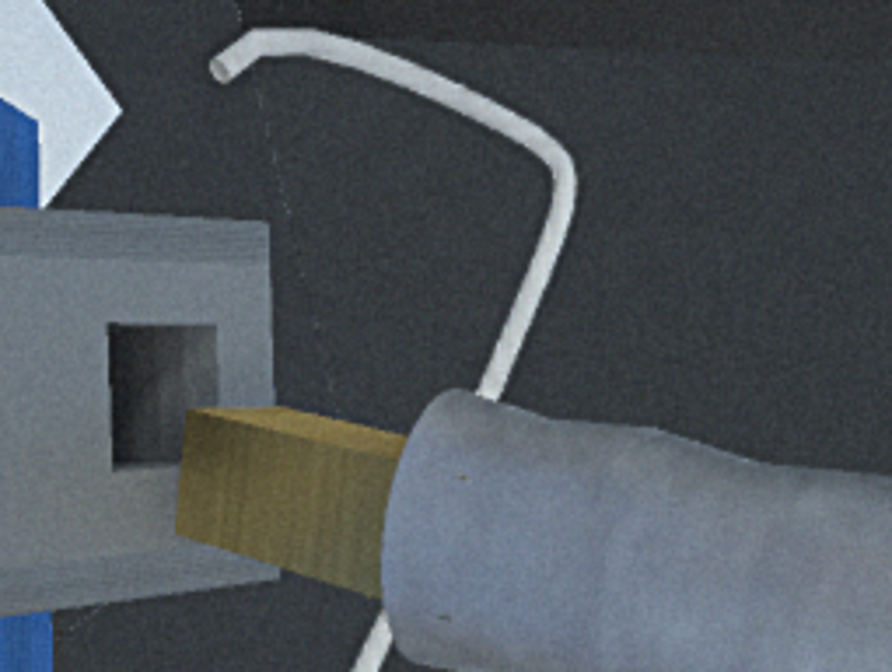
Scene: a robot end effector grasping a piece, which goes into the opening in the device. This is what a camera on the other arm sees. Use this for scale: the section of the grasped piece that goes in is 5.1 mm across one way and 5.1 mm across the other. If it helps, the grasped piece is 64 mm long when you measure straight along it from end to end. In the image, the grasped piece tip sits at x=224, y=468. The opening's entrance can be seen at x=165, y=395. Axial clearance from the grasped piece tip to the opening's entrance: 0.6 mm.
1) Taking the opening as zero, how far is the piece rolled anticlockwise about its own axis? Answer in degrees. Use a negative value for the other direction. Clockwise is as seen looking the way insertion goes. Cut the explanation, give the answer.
-0.8

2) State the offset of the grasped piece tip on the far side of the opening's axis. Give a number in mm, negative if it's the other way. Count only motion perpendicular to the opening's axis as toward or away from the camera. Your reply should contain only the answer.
2.6

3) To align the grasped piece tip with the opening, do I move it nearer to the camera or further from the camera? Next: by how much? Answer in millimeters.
2.6 mm nearer

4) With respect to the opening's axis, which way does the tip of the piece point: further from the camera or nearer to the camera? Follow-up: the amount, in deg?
0.7° nearer

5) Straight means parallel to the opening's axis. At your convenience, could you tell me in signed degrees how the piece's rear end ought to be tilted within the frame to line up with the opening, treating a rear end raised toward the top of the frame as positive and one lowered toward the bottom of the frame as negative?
+10.4°
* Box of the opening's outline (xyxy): [107, 322, 221, 471]
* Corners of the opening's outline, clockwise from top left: x=107, y=322, x=216, y=323, x=221, y=464, x=112, y=471
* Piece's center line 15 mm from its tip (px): x=514, y=547
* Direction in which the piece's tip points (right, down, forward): [-0.72, -0.17, 0.67]
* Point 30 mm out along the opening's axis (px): x=856, y=374
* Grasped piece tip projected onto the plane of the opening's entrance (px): x=213, y=467
